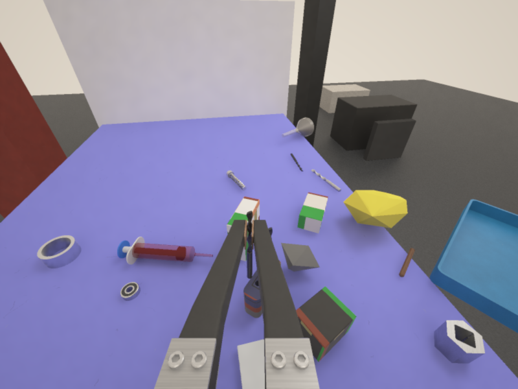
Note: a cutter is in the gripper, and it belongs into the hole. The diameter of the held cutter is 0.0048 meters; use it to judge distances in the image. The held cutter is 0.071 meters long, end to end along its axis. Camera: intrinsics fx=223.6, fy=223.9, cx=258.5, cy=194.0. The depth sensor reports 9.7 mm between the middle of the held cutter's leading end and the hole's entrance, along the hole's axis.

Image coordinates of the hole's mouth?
(257, 283)

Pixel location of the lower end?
(249, 276)

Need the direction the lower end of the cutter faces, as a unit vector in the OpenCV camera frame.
[-0.02, 0.85, 0.52]

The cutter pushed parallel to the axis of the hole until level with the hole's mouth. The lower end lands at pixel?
(249, 282)

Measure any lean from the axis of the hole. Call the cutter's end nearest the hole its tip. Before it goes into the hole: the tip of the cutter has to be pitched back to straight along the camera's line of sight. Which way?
Away from the lens

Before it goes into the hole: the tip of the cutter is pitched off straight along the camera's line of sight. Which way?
Toward the lens
